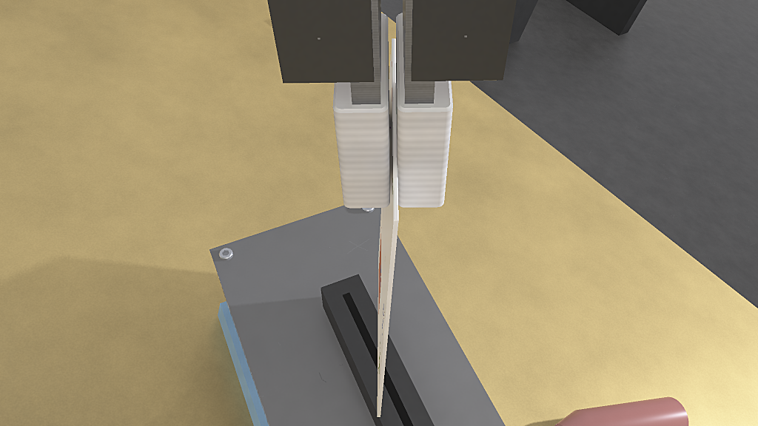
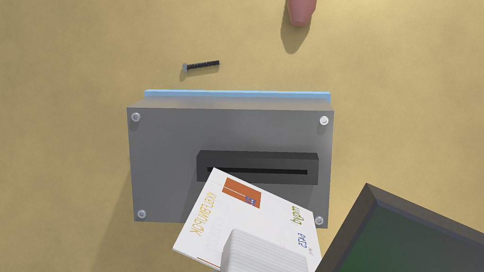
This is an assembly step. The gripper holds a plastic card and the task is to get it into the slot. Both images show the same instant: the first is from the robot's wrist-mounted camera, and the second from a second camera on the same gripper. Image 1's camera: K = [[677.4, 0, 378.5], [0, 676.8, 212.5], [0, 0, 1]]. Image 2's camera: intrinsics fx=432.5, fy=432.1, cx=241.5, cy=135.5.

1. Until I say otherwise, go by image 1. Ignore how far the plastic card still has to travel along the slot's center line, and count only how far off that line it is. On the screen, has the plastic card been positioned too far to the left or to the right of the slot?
It has been positioned too far to the right.
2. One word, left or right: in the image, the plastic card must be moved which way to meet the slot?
left
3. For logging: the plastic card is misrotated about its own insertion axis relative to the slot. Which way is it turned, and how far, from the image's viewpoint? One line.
clockwise 24 degrees
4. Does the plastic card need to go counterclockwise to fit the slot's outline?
Yes
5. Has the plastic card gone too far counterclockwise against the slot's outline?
No
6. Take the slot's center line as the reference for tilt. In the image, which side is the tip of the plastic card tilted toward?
Left
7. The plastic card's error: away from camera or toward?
Toward the camera.
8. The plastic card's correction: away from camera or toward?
Away from the camera.
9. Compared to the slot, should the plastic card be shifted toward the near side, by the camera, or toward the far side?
Toward the far side, 4.4 mm.
